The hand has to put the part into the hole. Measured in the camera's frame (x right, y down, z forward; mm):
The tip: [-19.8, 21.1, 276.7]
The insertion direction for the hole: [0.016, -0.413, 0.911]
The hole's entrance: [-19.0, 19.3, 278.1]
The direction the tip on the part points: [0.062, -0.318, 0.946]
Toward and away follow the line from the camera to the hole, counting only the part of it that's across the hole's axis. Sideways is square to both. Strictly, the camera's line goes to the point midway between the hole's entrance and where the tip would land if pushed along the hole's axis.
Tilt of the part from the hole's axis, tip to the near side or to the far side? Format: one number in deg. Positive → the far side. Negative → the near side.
5.2
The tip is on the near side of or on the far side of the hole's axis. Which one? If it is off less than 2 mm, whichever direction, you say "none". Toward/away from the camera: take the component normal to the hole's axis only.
none
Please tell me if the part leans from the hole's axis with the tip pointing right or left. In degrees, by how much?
right, 3.6°
